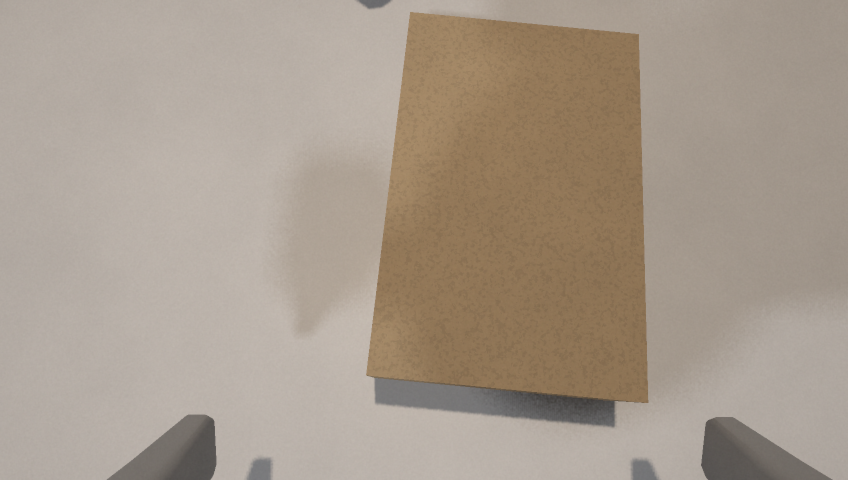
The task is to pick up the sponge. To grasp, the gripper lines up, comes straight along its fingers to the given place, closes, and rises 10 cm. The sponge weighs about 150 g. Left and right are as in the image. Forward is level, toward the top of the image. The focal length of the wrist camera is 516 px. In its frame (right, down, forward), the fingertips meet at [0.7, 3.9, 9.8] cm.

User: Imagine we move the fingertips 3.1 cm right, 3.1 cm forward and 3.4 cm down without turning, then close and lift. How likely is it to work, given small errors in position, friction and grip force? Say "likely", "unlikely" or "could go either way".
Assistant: unlikely
